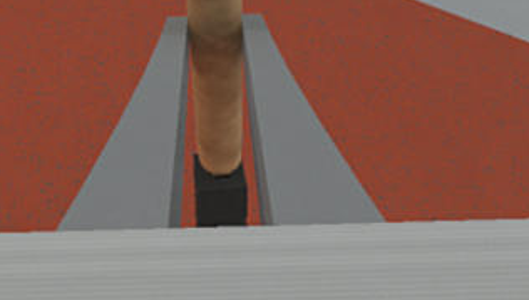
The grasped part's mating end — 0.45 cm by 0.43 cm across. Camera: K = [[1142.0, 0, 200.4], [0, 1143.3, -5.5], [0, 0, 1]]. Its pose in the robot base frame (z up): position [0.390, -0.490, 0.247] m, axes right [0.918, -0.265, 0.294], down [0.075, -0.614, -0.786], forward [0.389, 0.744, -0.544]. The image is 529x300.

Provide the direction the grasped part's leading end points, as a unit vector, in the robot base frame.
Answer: [0.39, 0.30, -0.87]
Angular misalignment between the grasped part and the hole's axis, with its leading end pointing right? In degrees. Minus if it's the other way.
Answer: 0
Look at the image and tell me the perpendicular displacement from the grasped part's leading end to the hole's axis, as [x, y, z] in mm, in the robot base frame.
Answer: [0.0, -0.1, 0.0]
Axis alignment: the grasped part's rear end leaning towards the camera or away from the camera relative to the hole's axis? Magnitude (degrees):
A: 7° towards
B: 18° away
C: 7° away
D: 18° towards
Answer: D
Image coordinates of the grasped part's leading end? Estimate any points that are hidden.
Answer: [219, 165]
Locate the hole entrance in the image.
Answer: [219, 168]
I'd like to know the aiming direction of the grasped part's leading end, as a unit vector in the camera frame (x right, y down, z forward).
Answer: [0.03, 0.53, 0.85]
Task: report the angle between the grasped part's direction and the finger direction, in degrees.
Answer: 44°
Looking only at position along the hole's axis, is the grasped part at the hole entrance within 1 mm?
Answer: yes
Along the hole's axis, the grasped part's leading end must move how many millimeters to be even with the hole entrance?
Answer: 1 mm
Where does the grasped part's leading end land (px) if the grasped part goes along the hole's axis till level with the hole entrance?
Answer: [219, 168]
